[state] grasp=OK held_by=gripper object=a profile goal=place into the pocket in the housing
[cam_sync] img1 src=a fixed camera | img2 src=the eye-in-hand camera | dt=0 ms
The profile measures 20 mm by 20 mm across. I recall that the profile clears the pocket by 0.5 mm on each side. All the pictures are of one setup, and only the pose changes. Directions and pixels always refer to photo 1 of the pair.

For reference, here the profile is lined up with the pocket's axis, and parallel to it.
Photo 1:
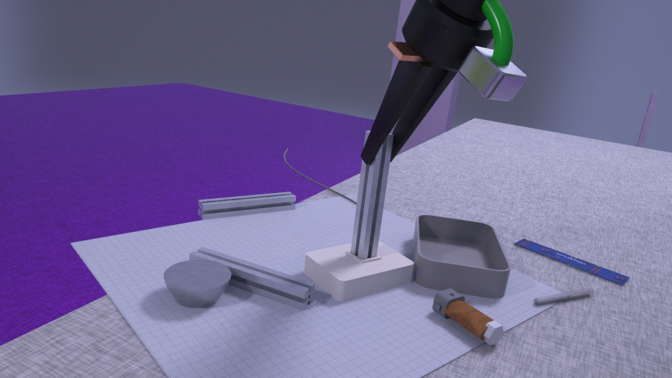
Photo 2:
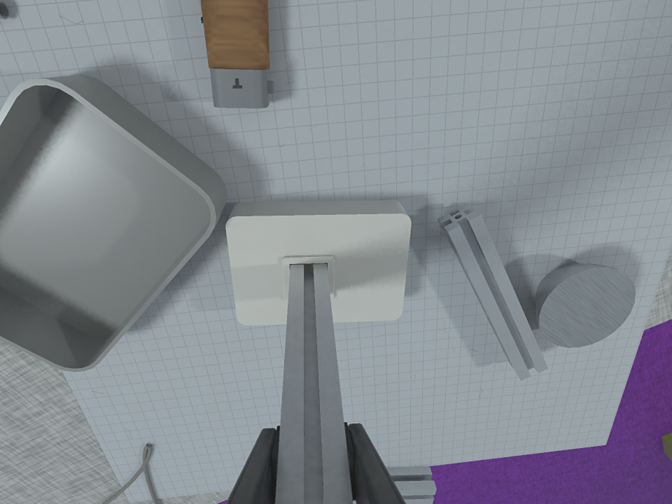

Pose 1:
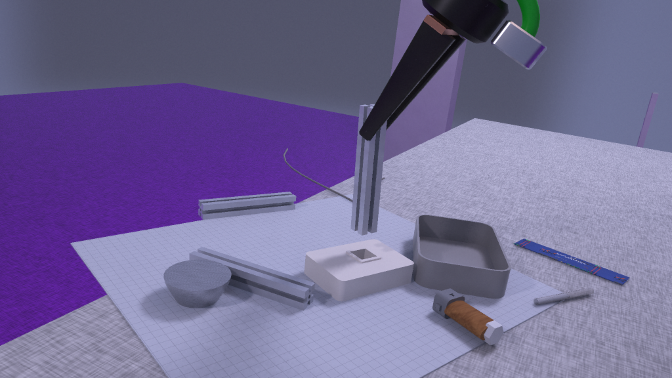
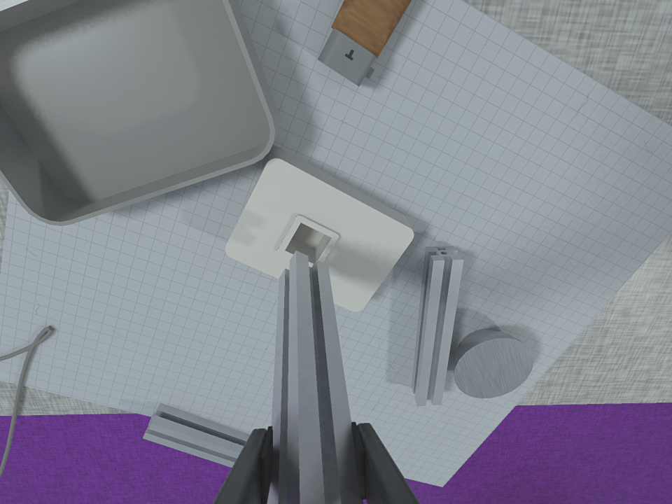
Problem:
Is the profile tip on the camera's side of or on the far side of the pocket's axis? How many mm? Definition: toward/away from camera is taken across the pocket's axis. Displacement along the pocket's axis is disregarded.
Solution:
4.0 mm to the far side
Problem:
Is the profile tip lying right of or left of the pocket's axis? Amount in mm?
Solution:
3.2 mm left
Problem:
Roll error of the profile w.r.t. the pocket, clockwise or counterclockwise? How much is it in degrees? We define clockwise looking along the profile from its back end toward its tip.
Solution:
1° clockwise
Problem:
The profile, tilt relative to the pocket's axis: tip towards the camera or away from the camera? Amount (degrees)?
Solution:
1° away
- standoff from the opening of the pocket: 25.4 mm

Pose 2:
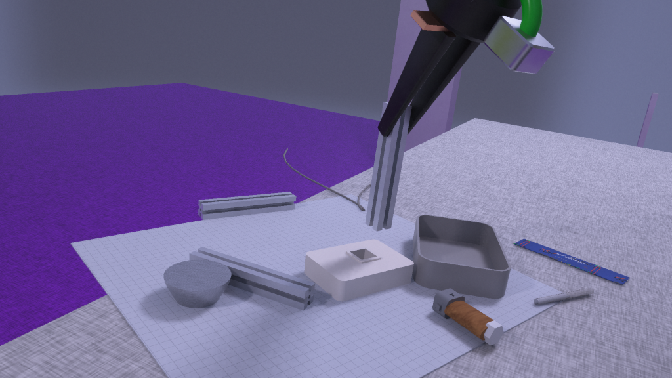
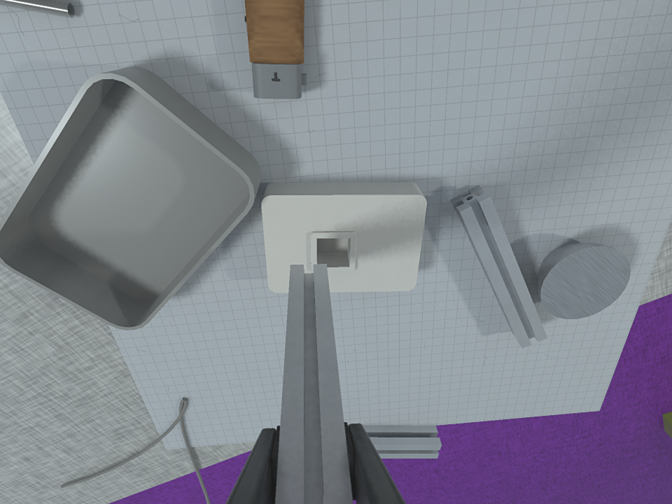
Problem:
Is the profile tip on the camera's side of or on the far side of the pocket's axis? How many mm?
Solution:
9.9 mm to the far side
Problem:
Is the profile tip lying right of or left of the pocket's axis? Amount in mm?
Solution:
11.3 mm right
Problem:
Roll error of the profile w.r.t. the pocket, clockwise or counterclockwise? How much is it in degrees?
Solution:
0°
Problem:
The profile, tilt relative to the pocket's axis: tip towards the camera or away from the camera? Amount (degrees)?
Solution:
3° away
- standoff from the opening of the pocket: 30.4 mm
